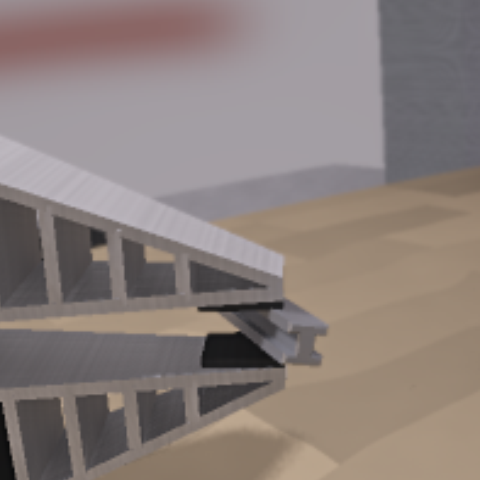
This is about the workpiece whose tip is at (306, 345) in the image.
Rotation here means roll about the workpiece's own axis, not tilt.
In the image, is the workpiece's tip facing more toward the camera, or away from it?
toward
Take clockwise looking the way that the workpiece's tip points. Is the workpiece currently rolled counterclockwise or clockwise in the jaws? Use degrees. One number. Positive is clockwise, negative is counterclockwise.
-15
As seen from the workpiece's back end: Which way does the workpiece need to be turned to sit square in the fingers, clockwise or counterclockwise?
clockwise
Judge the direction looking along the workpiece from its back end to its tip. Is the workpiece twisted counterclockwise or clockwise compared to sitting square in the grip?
counterclockwise
